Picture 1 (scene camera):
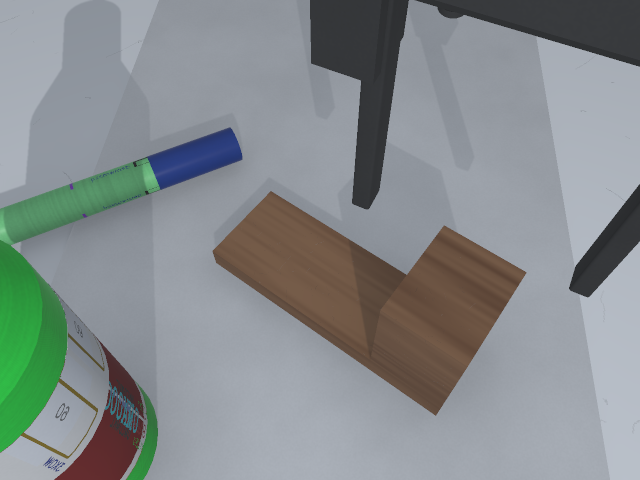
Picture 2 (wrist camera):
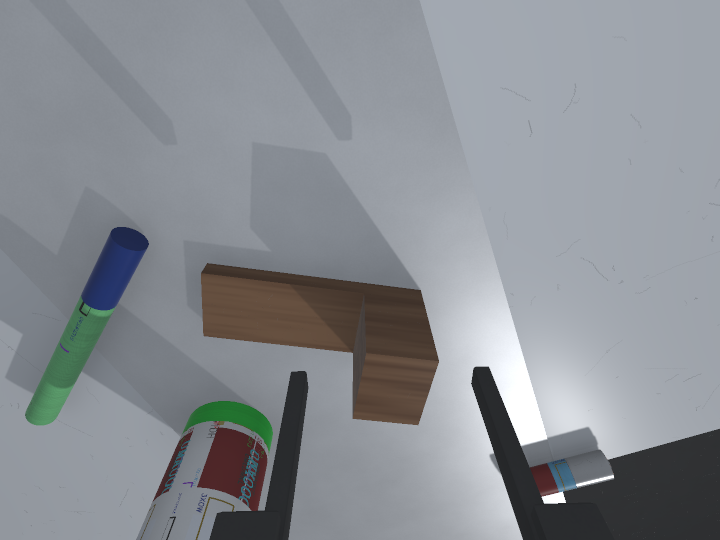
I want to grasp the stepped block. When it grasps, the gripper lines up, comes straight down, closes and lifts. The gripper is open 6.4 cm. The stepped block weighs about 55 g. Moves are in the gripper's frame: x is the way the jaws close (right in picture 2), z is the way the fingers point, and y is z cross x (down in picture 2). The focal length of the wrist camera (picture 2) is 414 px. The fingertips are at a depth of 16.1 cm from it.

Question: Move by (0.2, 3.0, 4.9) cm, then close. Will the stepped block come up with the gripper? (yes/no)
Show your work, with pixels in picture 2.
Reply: Open fingertips: (326, 354) and (447, 351)
Their height above the table: 1.2 cm
Way in: clear.
The fingers overlap it by 4.1 cm from their tips.
Width at the pads: 3.0 cm
Once gripped, the pads press on it about 5° from head-on.
Weight: about 55 g
Center of mass: (352, 335), 2.3 cm horizontally from the middle of where it's gripped
The pads can hold that.
Answer: yes

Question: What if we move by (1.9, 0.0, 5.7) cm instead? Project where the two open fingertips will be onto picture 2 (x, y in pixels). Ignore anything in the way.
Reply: (355, 297) and (481, 294)

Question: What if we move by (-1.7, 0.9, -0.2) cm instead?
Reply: (266, 400) and (427, 396)

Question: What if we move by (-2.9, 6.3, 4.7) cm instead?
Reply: (273, 402) and (387, 400)
